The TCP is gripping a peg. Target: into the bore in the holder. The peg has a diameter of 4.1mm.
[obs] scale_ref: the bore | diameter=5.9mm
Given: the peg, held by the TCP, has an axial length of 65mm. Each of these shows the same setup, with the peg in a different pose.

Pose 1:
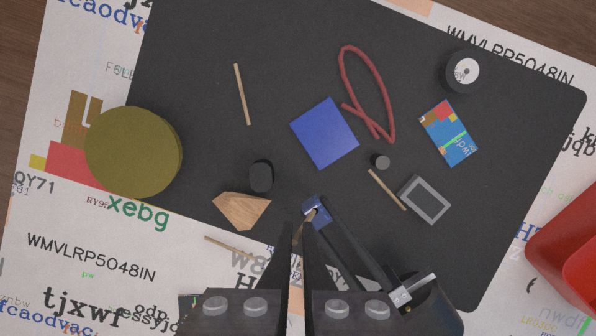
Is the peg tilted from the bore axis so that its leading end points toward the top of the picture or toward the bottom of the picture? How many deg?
up, 1°
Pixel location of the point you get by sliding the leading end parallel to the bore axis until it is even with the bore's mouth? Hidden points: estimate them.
[313, 209]

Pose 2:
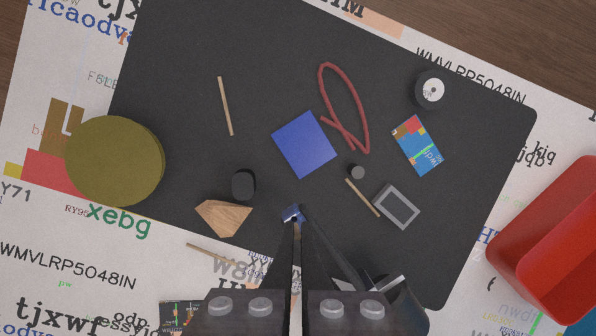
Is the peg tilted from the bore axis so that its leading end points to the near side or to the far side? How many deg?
far side, 12°
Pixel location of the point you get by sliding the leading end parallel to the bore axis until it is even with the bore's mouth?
[295, 218]

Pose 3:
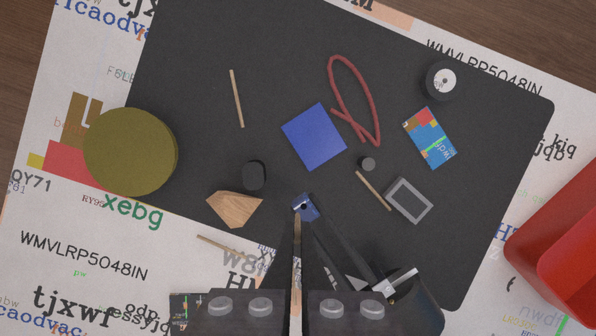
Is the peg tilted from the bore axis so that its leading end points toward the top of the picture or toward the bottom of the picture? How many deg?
0°
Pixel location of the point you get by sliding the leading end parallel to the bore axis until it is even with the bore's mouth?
[297, 210]

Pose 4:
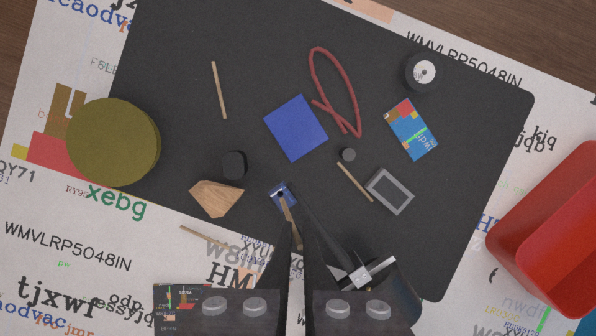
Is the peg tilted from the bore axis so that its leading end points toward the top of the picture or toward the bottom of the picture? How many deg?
up, 15°
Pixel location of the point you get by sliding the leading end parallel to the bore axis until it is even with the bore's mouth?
[283, 195]

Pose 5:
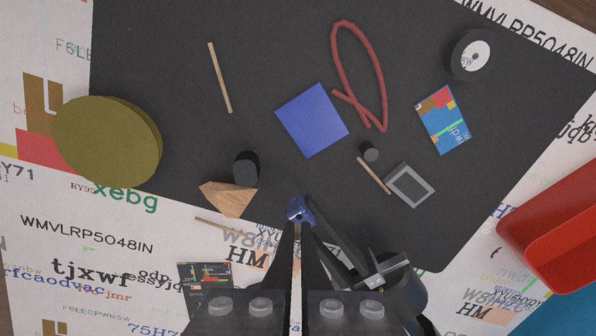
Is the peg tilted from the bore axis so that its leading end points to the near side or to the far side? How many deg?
far side, 29°
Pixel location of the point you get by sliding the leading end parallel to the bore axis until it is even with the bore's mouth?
[297, 218]
